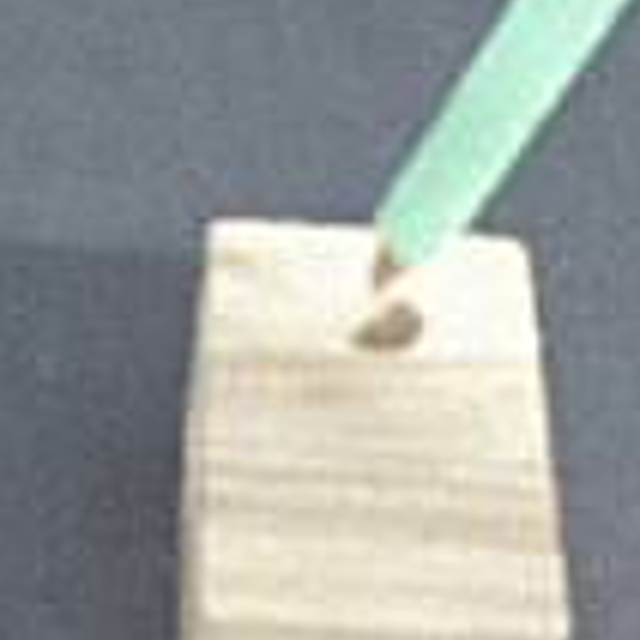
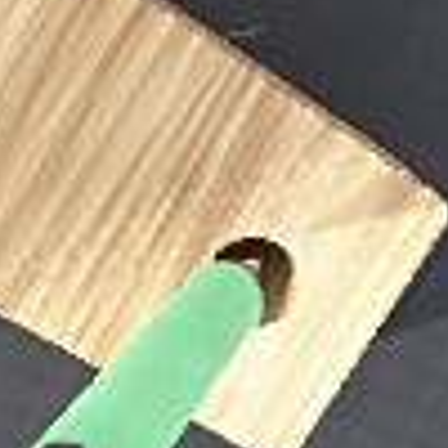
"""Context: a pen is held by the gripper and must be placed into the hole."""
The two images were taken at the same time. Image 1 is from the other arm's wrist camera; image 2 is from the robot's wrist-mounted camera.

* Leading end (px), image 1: (364, 301)
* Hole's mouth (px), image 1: (380, 319)
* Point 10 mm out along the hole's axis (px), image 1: (390, 269)
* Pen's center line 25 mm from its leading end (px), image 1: (429, 206)
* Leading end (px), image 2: (253, 262)
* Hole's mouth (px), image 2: (255, 283)
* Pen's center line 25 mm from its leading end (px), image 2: (212, 313)
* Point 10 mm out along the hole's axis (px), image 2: (263, 300)
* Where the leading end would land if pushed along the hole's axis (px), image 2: (248, 252)
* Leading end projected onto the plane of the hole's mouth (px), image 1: (358, 332)

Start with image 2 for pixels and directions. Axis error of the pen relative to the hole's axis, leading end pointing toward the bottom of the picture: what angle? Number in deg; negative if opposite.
-1

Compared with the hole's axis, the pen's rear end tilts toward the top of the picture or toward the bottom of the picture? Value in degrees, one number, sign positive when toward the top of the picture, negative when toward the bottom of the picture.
-1

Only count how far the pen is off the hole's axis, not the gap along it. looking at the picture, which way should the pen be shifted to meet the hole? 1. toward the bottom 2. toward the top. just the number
1

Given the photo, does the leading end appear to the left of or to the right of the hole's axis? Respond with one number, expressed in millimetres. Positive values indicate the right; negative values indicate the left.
-0.6

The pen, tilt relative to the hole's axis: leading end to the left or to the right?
Right

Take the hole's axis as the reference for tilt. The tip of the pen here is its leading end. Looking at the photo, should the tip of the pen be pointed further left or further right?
It should be pointed further left.
